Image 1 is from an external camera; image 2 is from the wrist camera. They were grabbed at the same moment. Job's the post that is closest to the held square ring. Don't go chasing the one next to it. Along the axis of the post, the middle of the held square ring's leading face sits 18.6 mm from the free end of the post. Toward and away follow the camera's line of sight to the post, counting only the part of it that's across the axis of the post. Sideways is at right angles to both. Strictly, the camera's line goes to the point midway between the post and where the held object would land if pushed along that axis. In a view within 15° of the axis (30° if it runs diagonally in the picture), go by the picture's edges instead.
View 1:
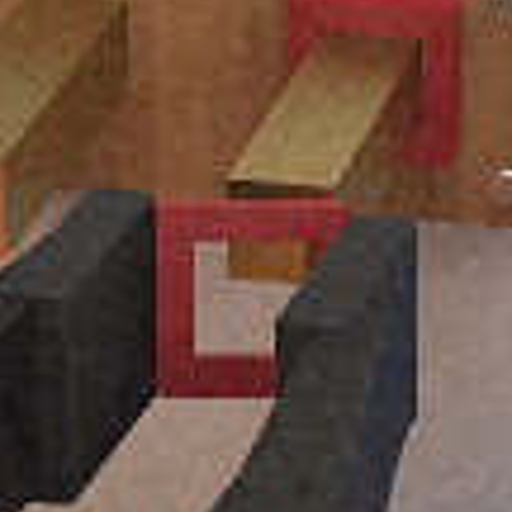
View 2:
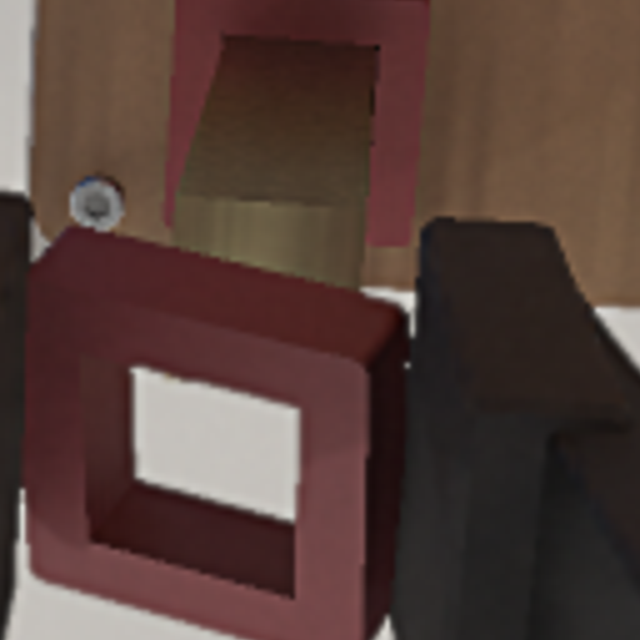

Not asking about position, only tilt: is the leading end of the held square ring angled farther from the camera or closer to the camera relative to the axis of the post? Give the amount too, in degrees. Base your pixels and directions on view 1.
24.6° farther

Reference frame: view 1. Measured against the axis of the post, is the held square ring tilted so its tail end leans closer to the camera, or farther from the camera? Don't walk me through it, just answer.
closer

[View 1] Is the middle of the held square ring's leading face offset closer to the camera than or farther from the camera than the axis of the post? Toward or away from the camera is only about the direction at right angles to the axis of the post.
closer

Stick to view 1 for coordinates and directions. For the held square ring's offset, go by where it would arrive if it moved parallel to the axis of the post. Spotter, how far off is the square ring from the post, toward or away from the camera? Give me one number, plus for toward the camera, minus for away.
+0.9 mm

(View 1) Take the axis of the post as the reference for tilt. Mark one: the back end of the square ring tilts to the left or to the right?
right

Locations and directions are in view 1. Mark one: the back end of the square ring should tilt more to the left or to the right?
left

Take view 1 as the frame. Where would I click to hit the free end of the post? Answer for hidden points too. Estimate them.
[281, 233]

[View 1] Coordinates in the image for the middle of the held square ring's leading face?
[246, 295]

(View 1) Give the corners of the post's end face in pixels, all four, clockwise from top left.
[227, 178], [335, 187], [335, 287], [228, 278]

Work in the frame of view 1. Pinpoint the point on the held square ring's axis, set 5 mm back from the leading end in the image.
[253, 300]

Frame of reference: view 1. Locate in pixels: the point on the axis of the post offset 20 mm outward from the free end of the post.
[238, 306]

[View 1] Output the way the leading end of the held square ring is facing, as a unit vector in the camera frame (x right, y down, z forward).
[-0.32, -0.14, 0.94]

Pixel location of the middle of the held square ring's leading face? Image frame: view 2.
[236, 414]

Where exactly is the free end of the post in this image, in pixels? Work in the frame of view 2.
[264, 296]

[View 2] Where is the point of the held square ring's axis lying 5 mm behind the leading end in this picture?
[195, 468]

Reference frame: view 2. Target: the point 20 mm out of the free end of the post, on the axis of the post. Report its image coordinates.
[245, 410]

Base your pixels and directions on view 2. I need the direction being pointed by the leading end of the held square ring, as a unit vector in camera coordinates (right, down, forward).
[0.37, -0.47, 0.80]

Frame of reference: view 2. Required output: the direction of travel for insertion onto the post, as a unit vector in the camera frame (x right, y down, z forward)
[0.01, -0.25, 0.97]

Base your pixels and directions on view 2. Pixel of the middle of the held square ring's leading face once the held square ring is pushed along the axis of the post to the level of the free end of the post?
[255, 307]

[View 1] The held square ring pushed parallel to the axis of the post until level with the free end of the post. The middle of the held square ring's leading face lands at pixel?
[286, 227]

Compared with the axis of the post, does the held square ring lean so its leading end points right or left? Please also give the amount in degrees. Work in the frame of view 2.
18.2° right

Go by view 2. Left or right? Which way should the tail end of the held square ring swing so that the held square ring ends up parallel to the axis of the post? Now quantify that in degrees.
18.2° right

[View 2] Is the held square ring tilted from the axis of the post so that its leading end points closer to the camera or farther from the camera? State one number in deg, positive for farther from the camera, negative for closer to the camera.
-19.4
